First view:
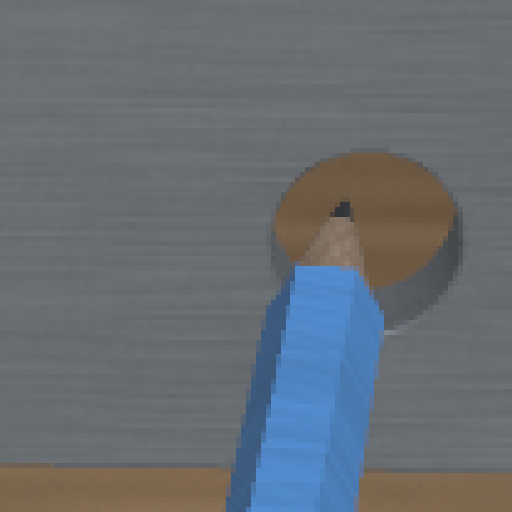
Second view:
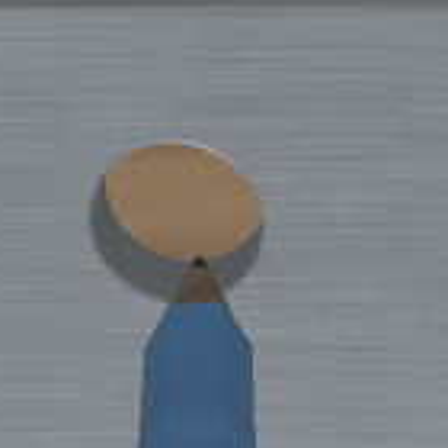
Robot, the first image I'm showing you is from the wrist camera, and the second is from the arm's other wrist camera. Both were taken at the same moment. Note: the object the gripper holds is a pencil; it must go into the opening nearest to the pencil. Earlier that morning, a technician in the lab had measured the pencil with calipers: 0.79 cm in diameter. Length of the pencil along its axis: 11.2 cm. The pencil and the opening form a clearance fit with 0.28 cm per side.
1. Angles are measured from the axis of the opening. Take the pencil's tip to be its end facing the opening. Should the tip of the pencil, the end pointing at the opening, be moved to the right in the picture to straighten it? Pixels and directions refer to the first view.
No
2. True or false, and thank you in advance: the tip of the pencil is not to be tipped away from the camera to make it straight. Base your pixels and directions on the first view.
False
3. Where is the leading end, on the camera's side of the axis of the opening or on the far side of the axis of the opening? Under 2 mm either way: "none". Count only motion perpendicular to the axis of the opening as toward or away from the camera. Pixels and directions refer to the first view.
camera's side
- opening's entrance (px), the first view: x=365, y=245
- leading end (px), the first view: x=344, y=205
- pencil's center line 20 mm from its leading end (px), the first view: x=320, y=338
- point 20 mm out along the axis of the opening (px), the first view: x=375, y=370
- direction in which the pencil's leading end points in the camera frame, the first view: [0.11, -0.64, 0.76]
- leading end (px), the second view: x=199, y=260
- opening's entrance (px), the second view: x=176, y=224
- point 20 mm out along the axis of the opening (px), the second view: x=144, y=339
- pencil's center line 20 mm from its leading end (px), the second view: x=198, y=367
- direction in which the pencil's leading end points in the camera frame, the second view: [-0.10, -0.46, 0.88]
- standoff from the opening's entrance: 0.2 mm
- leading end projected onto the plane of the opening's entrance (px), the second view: x=199, y=259
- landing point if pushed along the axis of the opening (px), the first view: x=344, y=204
